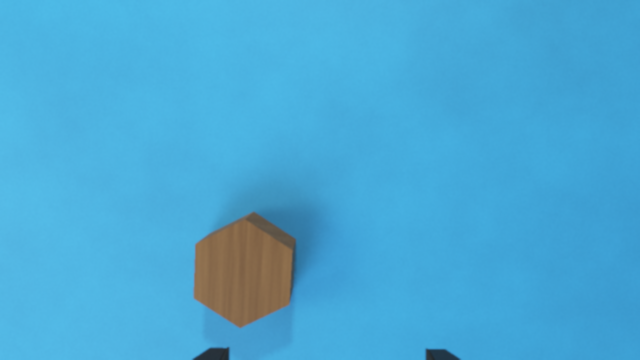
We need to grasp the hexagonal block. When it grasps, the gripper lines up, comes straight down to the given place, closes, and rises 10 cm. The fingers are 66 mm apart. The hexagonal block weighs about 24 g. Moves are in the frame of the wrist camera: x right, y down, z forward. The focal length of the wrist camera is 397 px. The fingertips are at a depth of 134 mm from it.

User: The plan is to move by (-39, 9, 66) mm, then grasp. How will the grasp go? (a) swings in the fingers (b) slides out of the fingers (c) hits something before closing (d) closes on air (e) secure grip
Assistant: b
